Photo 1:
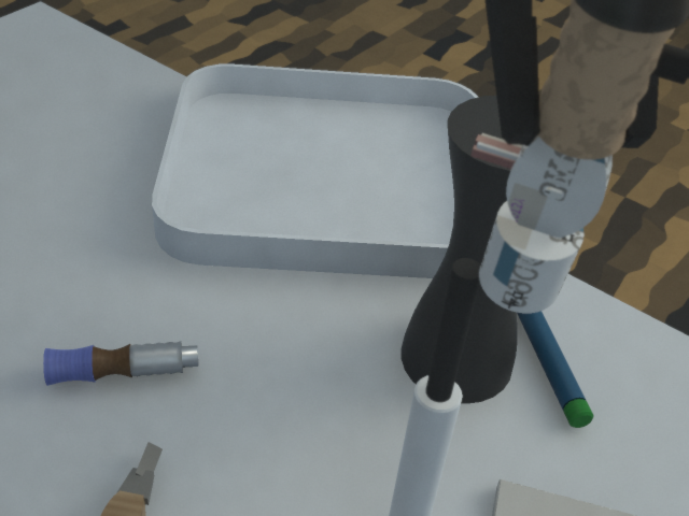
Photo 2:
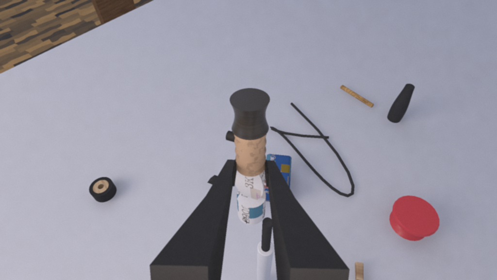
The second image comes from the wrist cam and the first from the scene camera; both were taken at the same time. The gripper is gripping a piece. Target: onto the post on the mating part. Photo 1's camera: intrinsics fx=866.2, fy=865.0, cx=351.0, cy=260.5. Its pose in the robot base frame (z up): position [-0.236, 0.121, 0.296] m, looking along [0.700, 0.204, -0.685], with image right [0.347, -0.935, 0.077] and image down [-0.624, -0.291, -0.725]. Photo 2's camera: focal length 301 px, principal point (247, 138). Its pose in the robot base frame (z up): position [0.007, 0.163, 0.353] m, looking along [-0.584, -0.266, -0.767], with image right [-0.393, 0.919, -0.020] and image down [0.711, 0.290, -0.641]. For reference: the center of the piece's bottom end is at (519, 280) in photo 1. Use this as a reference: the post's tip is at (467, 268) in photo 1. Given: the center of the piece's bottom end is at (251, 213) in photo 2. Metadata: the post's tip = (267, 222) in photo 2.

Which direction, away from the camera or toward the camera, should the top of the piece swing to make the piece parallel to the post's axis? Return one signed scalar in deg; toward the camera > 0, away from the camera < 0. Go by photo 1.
-8
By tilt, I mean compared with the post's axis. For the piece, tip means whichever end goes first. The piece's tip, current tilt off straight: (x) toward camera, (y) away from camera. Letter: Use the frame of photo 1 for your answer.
y
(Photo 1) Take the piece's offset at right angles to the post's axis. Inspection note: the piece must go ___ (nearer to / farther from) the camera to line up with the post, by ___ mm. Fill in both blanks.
Farther from, 2 mm
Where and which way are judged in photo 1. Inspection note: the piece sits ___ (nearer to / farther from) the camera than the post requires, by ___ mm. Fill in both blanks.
Nearer to, 2 mm
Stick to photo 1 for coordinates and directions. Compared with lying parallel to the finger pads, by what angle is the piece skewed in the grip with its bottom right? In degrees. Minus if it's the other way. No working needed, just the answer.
-1
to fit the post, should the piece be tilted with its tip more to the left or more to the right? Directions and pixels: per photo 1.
right
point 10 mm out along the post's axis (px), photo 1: (474, 237)
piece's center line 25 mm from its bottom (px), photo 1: (546, 210)
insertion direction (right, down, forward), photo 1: [-0.08, 0.72, 0.68]
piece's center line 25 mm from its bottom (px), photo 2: (251, 190)
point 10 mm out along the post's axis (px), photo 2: (268, 215)
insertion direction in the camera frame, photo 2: [0.02, 0.64, 0.77]
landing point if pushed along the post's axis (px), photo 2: (251, 214)
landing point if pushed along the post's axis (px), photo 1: (517, 286)
